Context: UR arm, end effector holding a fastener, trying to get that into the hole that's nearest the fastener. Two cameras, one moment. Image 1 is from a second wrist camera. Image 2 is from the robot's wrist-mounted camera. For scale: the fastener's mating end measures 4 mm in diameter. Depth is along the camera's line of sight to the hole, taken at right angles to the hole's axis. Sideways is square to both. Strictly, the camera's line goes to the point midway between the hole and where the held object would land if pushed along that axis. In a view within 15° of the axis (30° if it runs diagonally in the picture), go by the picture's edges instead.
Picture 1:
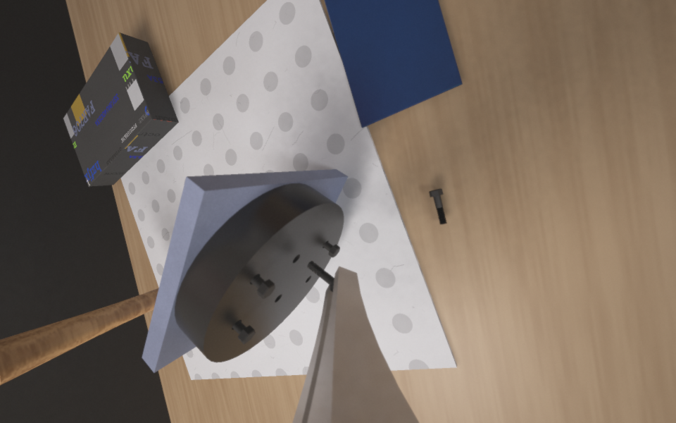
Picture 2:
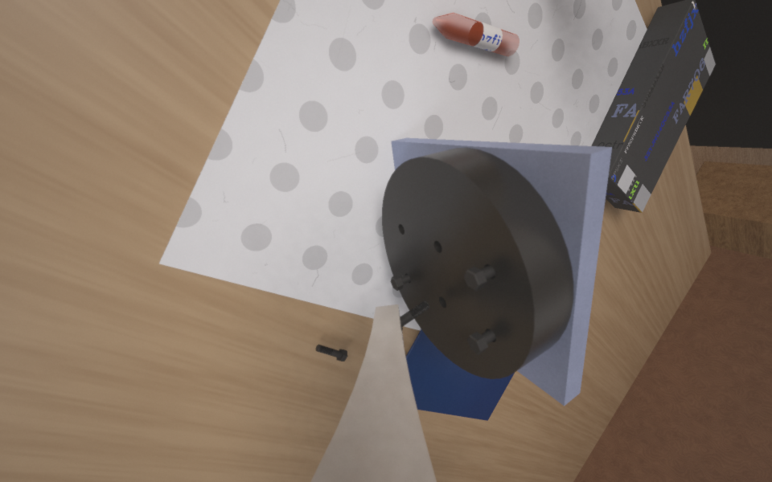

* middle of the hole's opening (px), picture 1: [296, 258]
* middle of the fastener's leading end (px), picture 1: [309, 264]
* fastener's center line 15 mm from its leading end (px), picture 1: [333, 282]
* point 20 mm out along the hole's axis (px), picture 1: [328, 284]
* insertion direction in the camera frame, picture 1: [-0.78, -0.53, 0.33]
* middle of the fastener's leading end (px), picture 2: [426, 304]
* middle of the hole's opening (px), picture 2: [442, 302]
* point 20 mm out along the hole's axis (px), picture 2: [403, 321]
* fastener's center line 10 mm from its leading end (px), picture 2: [408, 316]
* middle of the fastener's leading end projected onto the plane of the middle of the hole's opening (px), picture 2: [437, 299]
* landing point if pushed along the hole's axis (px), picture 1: [300, 256]
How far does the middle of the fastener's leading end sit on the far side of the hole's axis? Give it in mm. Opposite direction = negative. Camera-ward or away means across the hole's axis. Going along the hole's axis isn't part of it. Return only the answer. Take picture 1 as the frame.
3
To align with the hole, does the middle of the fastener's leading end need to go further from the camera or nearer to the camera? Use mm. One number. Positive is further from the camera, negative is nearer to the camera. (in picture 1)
-3
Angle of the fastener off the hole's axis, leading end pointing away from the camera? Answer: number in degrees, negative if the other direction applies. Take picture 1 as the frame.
8
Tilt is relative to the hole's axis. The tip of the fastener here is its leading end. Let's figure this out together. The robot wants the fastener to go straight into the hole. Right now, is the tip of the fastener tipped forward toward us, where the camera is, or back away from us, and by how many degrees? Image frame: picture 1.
Back away from us, 8 degrees.
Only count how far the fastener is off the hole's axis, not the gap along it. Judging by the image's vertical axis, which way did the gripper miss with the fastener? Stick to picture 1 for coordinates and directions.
Up
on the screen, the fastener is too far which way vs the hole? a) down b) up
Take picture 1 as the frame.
b
